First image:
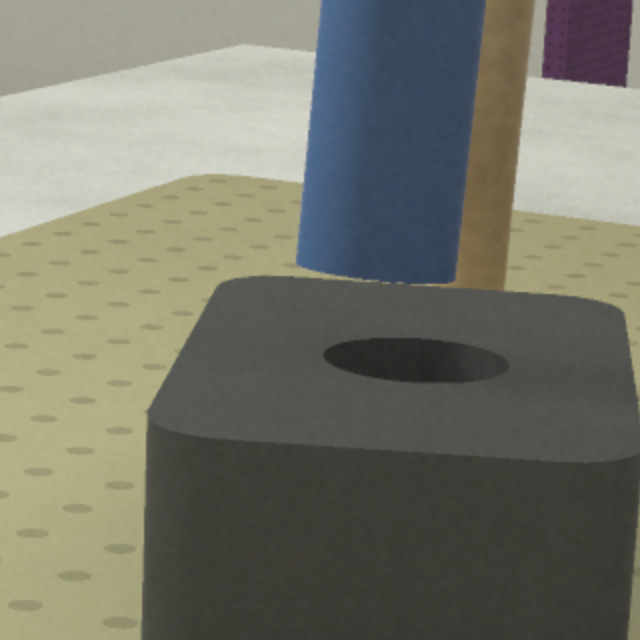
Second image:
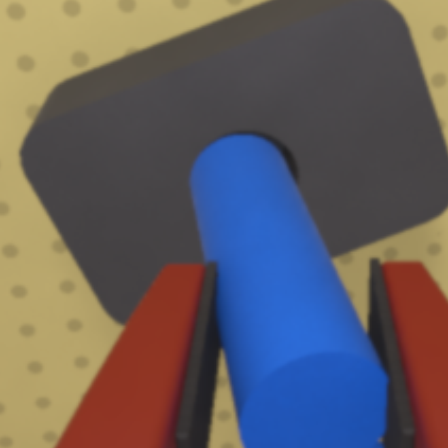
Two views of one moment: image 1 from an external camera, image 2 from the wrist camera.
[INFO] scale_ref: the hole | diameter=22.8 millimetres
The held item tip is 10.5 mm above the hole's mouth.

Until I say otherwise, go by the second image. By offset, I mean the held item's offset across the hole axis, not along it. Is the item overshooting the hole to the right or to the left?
left
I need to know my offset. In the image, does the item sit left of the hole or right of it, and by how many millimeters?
Left of it, 1.3 mm
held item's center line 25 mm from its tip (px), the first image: (397, 61)
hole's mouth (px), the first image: (416, 359)
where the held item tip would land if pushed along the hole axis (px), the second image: (237, 157)
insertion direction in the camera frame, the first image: [-0.07, 0.95, 0.30]
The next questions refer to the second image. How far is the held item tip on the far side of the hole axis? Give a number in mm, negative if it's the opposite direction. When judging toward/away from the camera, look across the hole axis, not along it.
-5.4
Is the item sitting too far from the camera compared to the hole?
No
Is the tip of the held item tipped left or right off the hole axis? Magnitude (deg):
left, 6 degrees
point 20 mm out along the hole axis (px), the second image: (251, 225)
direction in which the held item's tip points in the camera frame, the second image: [-0.22, -0.37, 0.90]
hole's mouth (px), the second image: (245, 179)
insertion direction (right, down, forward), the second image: [-0.12, -0.37, 0.92]
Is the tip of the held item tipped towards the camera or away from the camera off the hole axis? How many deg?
towards, 1 degree
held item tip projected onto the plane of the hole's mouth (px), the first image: (371, 356)
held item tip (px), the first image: (375, 271)
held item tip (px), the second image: (239, 179)
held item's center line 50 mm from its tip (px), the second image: (291, 337)
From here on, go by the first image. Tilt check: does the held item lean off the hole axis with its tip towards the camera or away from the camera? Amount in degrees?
towards, 5 degrees
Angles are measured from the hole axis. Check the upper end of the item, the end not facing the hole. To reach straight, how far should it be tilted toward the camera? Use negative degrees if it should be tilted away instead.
5°
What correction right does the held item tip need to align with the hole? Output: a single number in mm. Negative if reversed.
5.5
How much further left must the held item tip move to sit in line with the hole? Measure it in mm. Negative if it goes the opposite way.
-5.5
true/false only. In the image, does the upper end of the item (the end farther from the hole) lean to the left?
false
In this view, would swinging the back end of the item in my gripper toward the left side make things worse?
No
